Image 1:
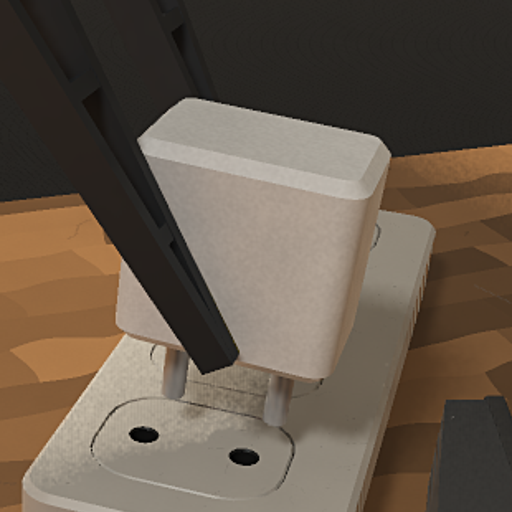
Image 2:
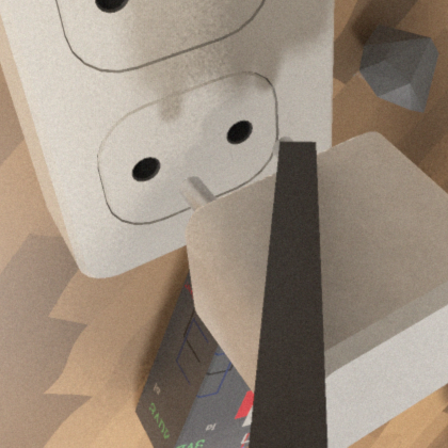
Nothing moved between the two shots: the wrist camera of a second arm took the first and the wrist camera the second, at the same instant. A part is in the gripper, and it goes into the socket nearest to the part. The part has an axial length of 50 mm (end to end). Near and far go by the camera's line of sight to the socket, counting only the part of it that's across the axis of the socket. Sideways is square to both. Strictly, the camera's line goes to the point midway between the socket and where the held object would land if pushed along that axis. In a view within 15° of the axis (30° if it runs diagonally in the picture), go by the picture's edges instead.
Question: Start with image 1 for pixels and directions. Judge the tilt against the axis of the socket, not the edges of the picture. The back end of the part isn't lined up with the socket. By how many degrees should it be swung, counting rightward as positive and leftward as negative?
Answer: -3°

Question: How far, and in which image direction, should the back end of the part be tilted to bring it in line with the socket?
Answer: 3° to the left

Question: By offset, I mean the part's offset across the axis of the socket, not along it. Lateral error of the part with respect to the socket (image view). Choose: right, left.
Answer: Right

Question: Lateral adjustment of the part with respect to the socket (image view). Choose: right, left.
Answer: Left
